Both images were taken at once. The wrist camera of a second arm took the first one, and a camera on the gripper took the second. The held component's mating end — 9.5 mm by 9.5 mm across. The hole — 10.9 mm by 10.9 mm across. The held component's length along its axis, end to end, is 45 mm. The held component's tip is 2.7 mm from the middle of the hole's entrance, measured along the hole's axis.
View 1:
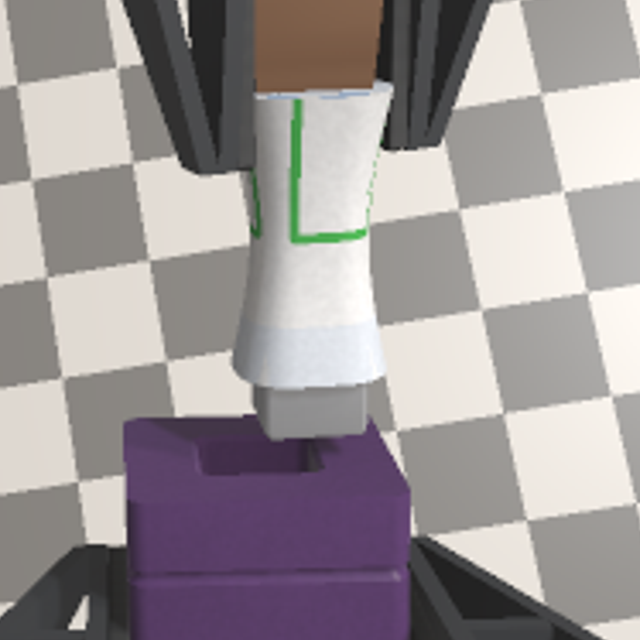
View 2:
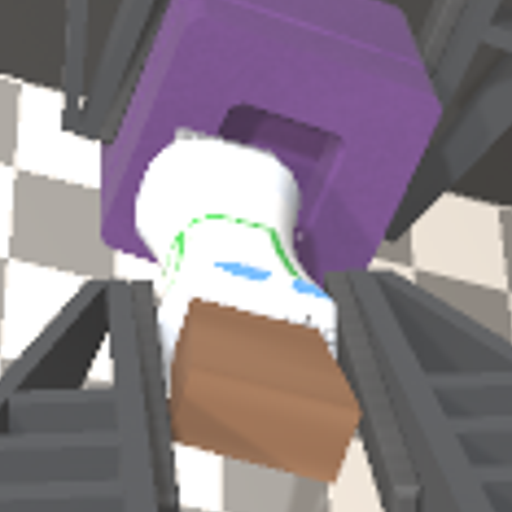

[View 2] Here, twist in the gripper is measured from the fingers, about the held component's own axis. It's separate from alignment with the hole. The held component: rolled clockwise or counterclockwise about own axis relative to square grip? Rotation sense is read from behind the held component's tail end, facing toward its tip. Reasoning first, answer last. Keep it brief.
Across its tip, its midline runs from [165, 172] to [259, 197]
Square in the fingers, that would run from [163, 187] to [261, 182]
So it's rolled about 18° clockwise
So: clockwise
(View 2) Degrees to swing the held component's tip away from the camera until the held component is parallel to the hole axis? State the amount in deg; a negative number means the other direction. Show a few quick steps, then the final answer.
If it were straight, the held component would be seen about 26° from end-on
It's seen about 23° from end-on
Its tail end leans 26 - 23 = 3° toward the camera, so its tip points away from the camera
So: -3
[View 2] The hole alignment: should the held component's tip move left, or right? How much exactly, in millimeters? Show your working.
Tip at [212, 185], hole at [268, 173]
Gap along the axis ≈ 2.7 mm
Pushed straight in, it lands at [210, 172]
Its miss has a component of 56.8 px left
Scale that way ≈ 10.73 px/mm
Offset = 56.8 / 10.73 = 5.3 mm
So: right, 5.3 mm
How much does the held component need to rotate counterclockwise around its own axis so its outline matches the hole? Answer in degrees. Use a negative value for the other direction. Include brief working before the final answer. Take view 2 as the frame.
Across its tip, its midline runs from [165, 172] to [259, 197]
Matched to the hole, that would run from [166, 169] to [257, 200]
So it's rolled about 4° counterclockwise
So: -4
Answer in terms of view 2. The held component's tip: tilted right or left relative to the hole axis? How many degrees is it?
left, 2 degrees
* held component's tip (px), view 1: [307, 419]
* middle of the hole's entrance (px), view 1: [256, 453]
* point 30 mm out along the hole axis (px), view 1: [253, 138]
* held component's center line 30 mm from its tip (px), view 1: [309, 108]
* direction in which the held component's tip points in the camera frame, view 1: [0.04, 0.95, 0.31]
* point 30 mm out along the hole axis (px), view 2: [298, 337]
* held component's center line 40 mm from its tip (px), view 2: [256, 390]
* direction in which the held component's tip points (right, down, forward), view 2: [0.02, -0.29, 0.96]
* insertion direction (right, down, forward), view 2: [0.05, -0.36, 0.93]
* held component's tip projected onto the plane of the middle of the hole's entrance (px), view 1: [307, 446]
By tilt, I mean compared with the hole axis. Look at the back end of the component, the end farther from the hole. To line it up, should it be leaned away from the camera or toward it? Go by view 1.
Away
